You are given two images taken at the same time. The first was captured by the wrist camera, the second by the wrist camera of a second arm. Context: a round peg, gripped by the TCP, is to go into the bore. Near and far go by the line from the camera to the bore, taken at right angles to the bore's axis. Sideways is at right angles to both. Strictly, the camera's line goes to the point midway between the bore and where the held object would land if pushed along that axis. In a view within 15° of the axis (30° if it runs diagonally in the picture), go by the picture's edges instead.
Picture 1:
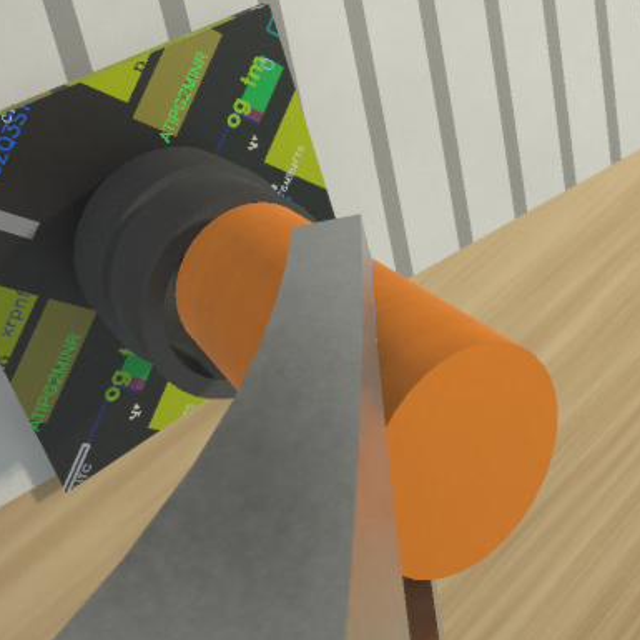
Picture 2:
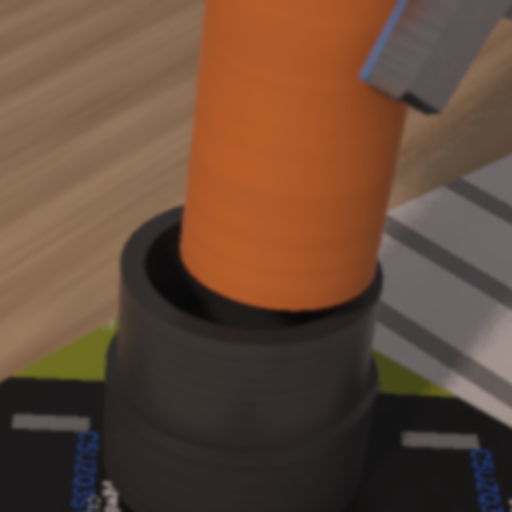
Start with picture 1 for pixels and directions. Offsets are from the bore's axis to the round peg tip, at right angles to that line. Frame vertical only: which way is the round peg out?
Toward the top
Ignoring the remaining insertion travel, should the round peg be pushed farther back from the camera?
Yes.
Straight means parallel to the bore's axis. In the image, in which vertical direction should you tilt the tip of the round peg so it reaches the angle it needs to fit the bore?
Down
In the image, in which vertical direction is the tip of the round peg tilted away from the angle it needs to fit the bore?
Up
